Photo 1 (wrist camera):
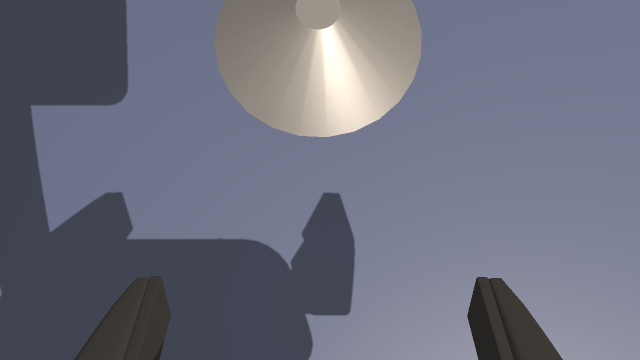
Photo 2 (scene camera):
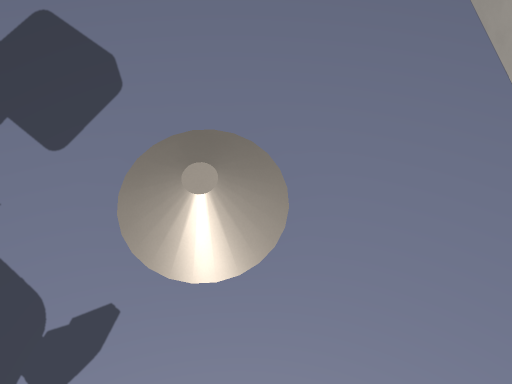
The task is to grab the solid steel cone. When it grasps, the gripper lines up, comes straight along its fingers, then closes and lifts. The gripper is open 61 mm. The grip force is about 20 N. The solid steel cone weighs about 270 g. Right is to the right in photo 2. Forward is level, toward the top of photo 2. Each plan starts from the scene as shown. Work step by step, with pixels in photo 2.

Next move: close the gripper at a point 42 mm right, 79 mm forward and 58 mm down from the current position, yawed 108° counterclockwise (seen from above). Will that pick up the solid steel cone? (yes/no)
Open fingertips: (134, 234) and (198, 115)
Their height above the table: 10 mm
Way in: clear.
The fingers overlap it by 23 mm from their tips.
They meet a corner or a slope.
That's too steep for friction to hold.
Answer: no

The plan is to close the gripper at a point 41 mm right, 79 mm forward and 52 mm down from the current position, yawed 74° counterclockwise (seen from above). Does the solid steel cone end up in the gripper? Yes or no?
Open fingertips: (96, 201) and (227, 128)
Their height above the table: 16 mm
Way in: clear.
The fingers overlap it by 13 mm from their tips.
They meet a corner or a slope.
That's too steep for friction to hold.
Answer: No
